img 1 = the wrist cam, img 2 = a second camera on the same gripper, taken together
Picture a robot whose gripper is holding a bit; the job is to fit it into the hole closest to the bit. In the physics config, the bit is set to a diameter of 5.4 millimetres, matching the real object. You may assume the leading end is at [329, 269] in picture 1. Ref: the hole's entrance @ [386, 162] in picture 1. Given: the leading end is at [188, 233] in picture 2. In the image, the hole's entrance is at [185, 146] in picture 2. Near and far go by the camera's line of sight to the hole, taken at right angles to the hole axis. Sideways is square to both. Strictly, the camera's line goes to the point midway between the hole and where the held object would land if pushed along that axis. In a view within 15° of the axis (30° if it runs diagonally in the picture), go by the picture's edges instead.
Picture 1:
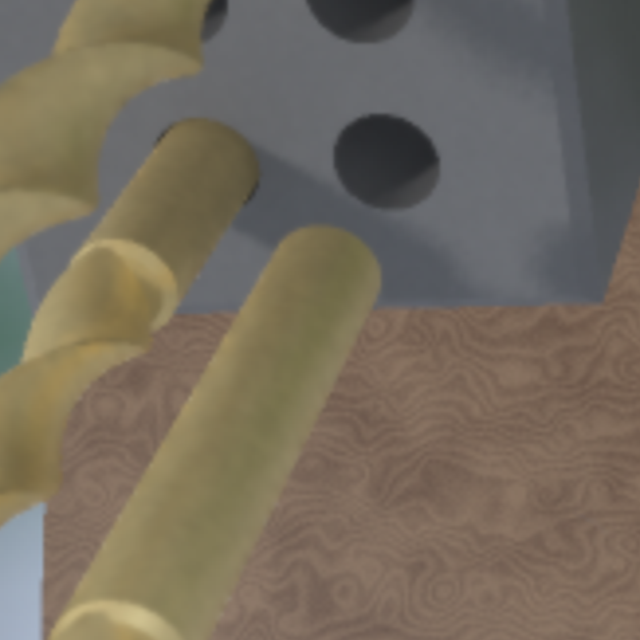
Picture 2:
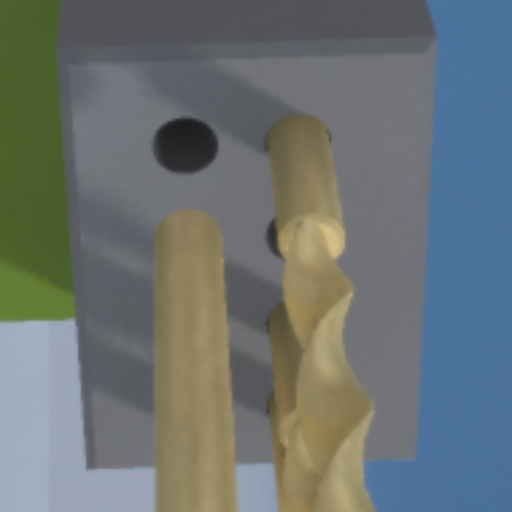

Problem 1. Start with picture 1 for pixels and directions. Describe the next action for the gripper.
It's lined up and straight, so guide it straight in.
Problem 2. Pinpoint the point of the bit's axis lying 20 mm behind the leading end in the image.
[219, 472]
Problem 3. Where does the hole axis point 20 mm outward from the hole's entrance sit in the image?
[295, 331]
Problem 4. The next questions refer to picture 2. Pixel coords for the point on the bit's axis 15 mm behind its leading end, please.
[191, 351]
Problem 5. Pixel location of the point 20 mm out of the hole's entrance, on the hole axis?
[189, 283]
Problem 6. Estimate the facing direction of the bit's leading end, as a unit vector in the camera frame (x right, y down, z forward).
[-0.02, -0.48, 0.88]
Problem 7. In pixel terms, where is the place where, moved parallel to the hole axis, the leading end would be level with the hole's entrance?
[185, 146]
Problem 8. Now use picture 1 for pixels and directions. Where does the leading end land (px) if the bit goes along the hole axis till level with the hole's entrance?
[386, 162]
